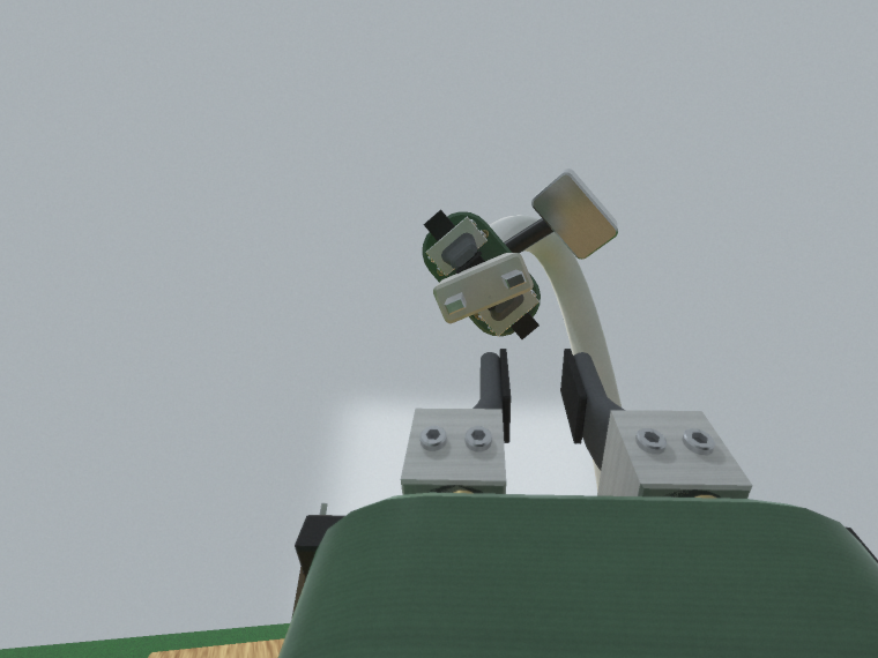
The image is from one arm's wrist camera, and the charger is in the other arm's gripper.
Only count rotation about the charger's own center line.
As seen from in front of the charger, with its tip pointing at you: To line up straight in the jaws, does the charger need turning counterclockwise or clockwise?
Counterclockwise
